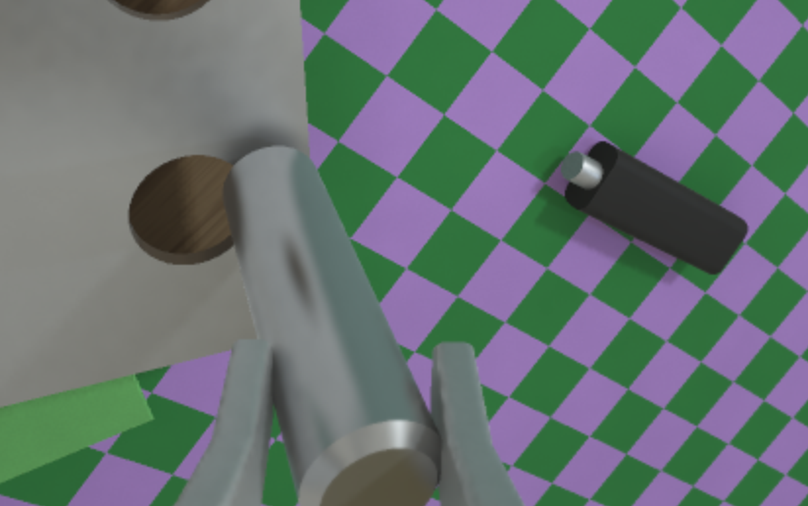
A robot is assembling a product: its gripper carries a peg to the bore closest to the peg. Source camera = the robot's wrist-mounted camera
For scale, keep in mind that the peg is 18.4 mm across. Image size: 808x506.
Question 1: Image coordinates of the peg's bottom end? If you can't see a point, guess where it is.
(269, 183)
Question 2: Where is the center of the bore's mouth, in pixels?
(192, 211)
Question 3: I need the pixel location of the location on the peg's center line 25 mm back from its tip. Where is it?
(299, 267)
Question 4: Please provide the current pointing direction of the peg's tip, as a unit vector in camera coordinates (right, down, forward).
[-0.28, -0.40, 0.87]
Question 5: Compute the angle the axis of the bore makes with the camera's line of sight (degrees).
30
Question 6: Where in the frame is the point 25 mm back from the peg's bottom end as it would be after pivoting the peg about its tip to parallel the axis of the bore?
(303, 255)
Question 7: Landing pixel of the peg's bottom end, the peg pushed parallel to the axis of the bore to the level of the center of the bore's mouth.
(267, 178)
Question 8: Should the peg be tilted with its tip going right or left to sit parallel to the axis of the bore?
Left
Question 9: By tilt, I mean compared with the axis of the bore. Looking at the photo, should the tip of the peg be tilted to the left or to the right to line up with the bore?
To the left.
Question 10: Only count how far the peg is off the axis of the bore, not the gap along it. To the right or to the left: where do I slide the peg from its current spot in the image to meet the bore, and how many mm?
To the left, 15 mm
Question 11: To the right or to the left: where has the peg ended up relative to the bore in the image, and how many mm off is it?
To the right, 15 mm
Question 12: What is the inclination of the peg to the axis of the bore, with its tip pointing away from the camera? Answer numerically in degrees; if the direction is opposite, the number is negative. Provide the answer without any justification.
-4
